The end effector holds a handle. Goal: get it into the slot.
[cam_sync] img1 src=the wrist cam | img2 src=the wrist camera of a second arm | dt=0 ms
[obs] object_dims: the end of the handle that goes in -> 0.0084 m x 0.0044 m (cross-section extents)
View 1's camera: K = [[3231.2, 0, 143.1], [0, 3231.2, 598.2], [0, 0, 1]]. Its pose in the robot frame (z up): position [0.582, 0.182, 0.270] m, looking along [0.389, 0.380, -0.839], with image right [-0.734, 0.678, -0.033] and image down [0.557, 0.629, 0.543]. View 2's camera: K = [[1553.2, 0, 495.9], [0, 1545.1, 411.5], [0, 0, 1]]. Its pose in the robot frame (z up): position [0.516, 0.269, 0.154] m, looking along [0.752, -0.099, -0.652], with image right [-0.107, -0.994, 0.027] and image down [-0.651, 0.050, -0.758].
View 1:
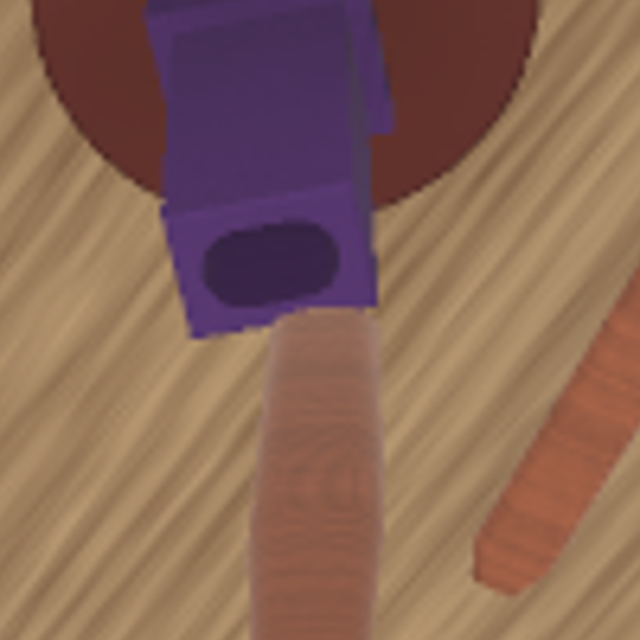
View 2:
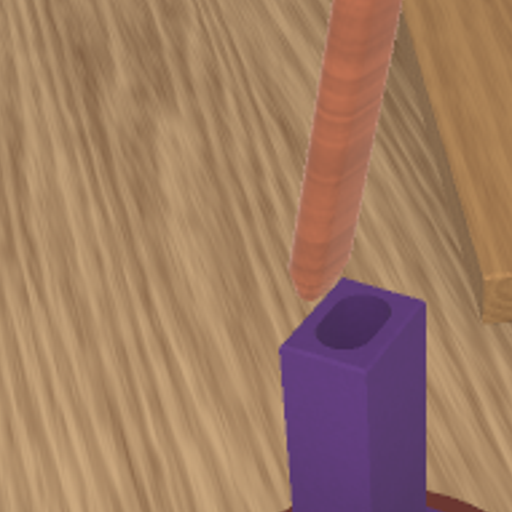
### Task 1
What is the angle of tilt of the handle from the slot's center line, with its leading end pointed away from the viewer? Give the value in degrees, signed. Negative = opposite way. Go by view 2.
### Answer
7.0

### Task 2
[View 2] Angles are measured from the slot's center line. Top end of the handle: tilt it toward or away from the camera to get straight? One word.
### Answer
away

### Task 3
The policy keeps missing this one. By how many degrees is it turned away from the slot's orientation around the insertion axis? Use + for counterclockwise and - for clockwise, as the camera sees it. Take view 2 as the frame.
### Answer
-8.2°

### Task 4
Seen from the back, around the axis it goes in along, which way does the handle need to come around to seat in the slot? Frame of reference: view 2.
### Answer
Counterclockwise

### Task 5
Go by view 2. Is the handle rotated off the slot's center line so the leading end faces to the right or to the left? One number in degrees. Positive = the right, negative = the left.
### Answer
-10.3

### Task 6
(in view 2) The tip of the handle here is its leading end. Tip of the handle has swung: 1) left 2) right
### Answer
1

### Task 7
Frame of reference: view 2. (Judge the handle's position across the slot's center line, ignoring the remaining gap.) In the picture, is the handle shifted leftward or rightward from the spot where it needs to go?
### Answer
It's shifted leftward.

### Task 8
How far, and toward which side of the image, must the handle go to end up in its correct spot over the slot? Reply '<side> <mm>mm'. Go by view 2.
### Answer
right 4mm

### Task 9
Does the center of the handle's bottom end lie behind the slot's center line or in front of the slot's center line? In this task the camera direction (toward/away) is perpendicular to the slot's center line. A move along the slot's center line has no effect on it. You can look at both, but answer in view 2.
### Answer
In front

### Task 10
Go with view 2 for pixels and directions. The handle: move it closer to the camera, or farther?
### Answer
Farther
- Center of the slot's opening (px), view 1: (270, 264)
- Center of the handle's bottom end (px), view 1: (325, 324)
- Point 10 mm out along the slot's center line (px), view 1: (270, 325)
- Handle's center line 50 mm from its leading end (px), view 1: (315, 545)
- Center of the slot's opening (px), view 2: (353, 321)
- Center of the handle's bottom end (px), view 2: (315, 287)
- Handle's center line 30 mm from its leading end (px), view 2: (356, 61)
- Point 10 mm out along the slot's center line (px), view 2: (350, 249)
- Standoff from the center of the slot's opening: 0.6 cm
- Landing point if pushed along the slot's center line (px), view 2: (317, 333)
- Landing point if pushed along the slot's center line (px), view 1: (324, 284)
